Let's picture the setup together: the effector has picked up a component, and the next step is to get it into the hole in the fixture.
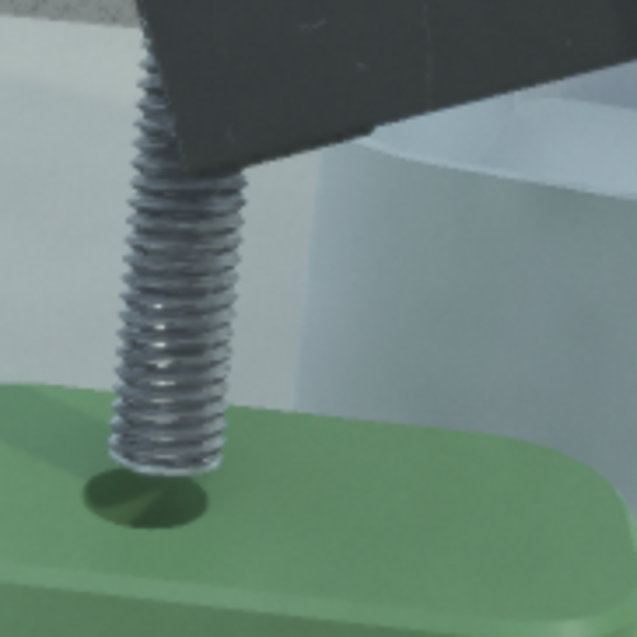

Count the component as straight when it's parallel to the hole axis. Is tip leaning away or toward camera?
toward

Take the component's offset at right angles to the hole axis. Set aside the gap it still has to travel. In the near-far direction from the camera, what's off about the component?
It's too far from the camera.

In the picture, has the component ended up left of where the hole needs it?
No
